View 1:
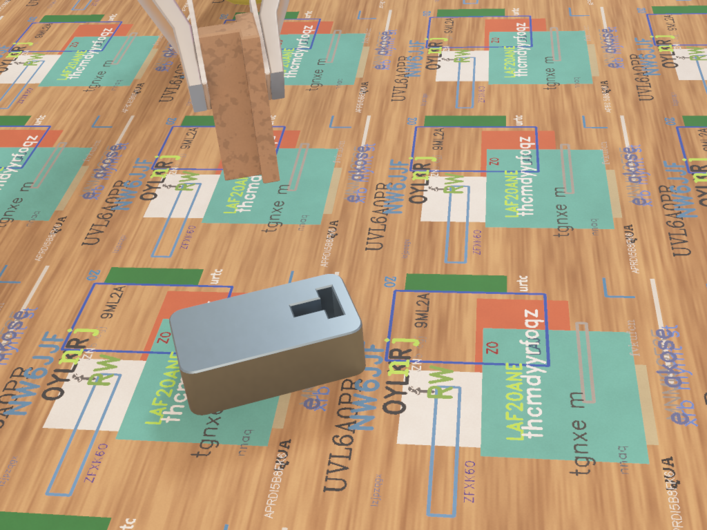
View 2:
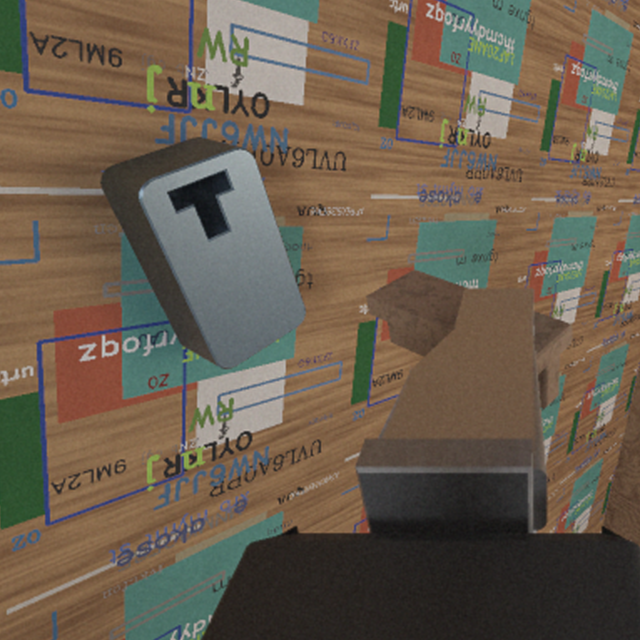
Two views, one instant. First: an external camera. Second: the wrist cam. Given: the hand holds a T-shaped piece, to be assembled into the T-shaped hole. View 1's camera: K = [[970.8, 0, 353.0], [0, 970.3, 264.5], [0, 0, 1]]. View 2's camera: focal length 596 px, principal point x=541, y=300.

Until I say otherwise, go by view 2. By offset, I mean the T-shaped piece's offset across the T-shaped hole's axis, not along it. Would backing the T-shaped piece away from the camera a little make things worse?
Yes
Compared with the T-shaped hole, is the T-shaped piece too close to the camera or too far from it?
Too far
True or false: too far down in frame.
True
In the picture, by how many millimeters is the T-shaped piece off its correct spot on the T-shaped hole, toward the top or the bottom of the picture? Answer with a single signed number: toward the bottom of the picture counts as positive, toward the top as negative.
+9.7 mm
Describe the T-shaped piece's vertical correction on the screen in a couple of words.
Move it up
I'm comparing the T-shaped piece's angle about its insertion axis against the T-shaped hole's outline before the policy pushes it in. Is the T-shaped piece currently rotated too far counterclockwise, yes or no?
No.
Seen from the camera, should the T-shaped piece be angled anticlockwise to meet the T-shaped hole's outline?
Yes
